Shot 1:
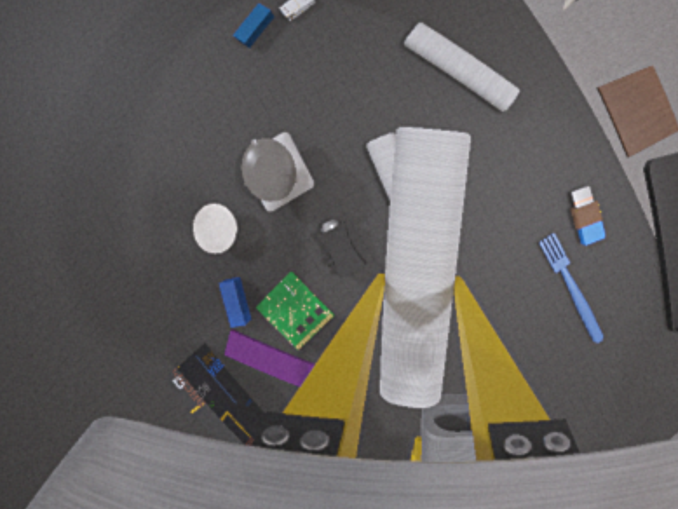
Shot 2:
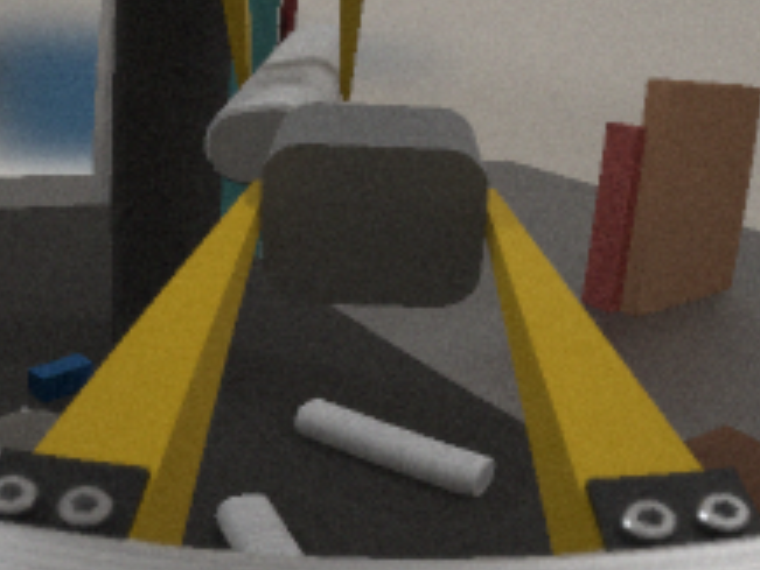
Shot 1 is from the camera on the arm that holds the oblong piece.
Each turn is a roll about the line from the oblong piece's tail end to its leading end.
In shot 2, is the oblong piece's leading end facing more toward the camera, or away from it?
Toward
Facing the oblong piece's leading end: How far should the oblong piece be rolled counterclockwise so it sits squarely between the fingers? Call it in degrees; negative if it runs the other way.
-9
